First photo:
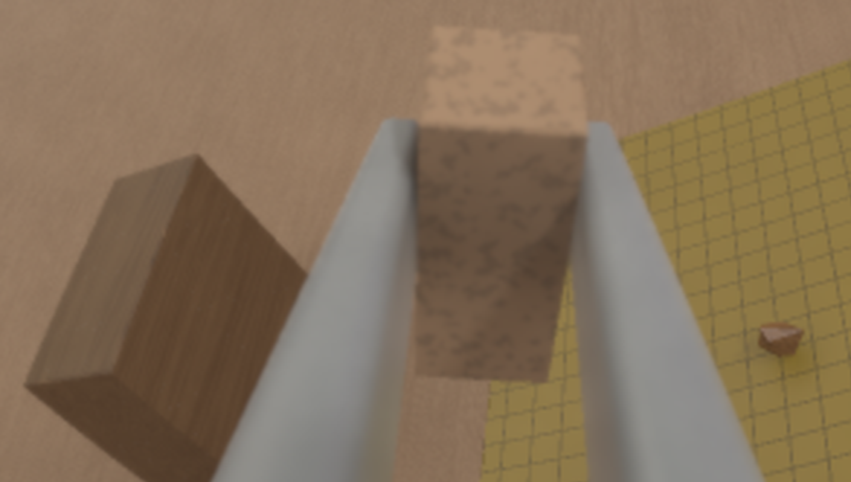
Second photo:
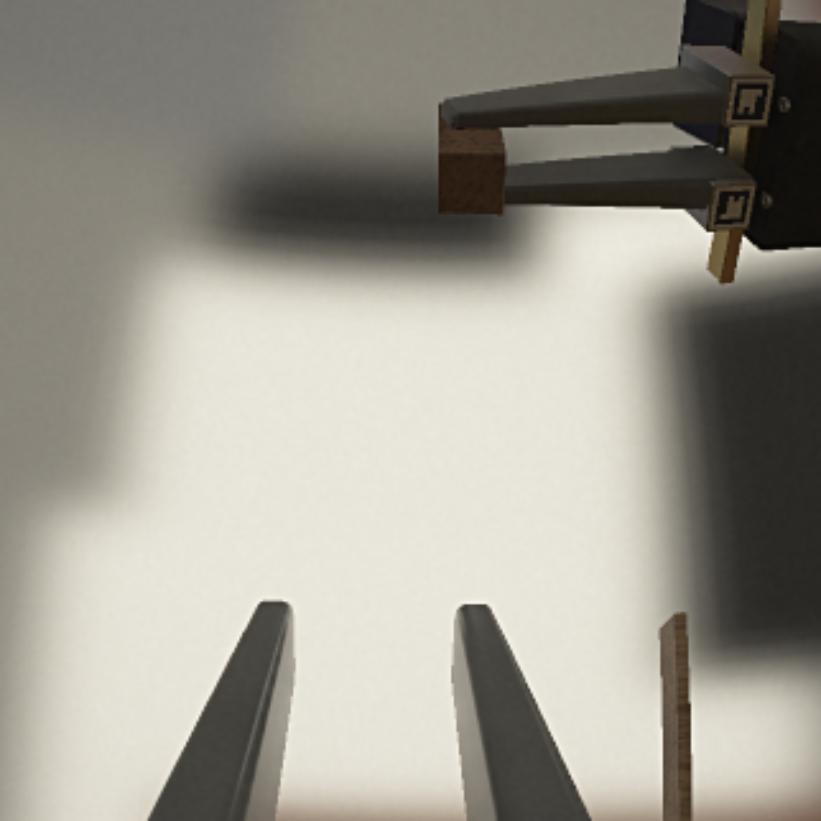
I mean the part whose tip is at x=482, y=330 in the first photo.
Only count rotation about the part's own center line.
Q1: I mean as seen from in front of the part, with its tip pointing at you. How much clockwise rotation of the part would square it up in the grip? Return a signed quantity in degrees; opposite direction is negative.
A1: 0.6
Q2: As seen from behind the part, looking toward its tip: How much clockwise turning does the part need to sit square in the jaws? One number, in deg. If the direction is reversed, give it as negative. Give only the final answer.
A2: -0.6
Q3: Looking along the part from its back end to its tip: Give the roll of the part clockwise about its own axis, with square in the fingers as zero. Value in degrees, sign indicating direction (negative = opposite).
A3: 0.6
